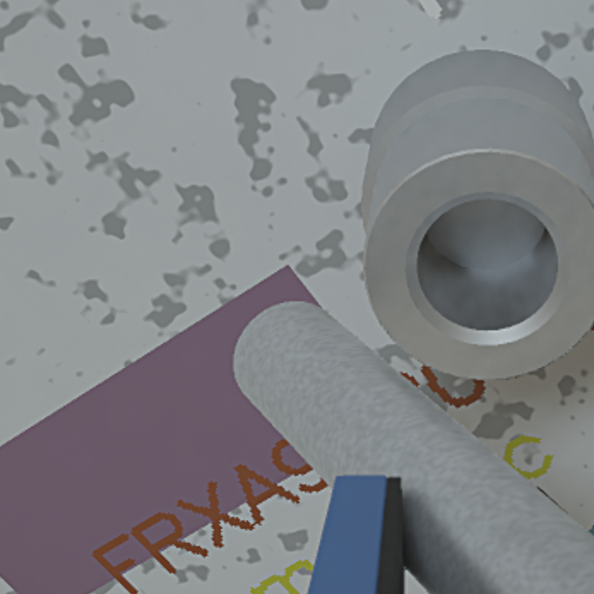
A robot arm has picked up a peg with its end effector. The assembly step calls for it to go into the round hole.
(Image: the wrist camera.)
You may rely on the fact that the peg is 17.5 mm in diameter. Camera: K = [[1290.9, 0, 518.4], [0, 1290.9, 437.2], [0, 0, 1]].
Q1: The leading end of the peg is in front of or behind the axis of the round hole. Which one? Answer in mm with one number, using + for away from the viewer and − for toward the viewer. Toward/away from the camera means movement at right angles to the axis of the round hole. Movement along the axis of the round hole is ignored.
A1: 12.1
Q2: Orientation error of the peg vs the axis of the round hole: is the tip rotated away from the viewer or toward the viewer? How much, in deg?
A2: 5.7° away
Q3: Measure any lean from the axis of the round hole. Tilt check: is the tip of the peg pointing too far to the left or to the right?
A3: left
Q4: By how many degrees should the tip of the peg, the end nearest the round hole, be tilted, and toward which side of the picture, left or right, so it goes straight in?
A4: 28.7° to the right
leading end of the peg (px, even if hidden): [285, 353]
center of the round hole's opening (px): [487, 271]
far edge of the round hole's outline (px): [478, 334]
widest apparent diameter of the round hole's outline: 142 px
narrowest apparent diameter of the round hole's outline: 131 px
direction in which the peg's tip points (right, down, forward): [-0.52, -0.42, 0.74]
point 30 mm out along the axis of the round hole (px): [492, 357]
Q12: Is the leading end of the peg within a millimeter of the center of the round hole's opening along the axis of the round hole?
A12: no
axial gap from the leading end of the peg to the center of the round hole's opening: 12.4 mm
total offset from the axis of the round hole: 31.7 mm
